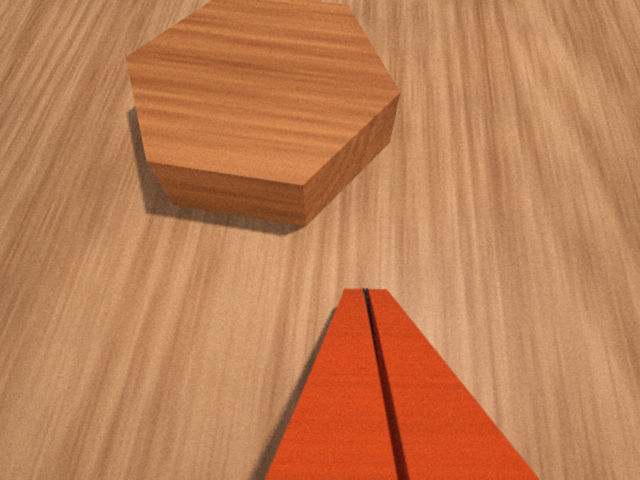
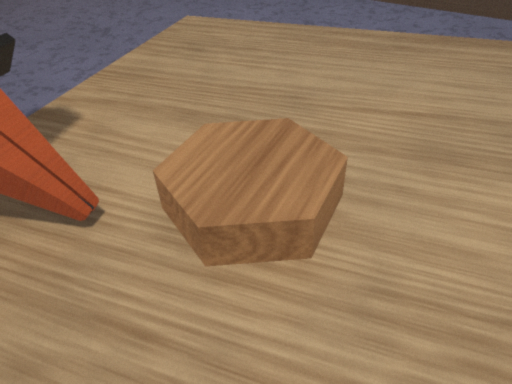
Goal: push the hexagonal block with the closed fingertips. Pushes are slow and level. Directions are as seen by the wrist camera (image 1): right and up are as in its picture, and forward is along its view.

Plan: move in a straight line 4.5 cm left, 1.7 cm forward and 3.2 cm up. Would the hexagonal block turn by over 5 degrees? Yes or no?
Yes
